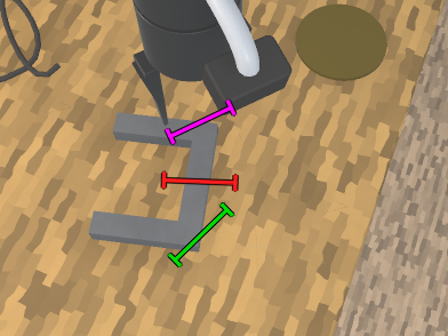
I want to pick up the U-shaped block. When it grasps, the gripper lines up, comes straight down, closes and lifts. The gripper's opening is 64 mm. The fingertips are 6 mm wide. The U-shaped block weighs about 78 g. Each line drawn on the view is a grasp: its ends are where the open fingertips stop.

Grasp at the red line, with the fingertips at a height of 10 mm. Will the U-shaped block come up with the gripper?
Yes
